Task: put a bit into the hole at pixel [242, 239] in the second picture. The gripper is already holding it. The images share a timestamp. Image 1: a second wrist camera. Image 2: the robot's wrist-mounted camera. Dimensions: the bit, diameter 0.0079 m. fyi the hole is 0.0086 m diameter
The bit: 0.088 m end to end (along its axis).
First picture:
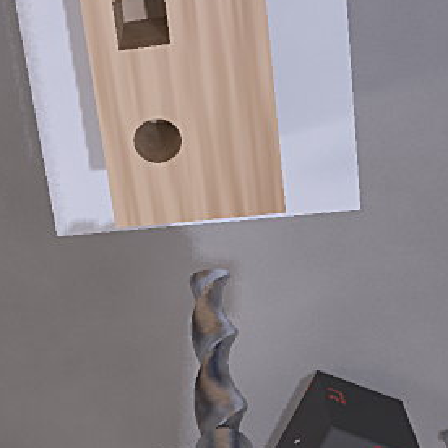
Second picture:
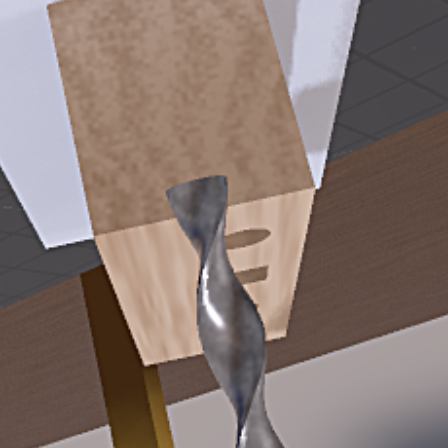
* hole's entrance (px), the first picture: (157, 141)
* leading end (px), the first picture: (209, 277)
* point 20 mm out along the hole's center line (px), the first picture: (155, 184)
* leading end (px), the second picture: (195, 184)
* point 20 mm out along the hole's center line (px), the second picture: (275, 368)
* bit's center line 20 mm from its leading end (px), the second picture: (232, 336)
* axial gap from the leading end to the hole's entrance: 0.1 mm
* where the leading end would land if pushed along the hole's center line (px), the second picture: (195, 183)
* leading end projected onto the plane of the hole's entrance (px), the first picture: (209, 277)
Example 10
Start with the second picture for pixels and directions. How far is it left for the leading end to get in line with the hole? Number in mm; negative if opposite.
-4.3
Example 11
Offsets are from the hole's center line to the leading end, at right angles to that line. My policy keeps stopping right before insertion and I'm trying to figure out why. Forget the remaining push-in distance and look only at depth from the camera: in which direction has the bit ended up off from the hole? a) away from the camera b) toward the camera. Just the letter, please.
b
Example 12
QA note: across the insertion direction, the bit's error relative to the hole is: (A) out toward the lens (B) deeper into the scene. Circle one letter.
A
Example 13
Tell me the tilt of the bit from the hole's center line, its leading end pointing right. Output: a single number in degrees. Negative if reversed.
0
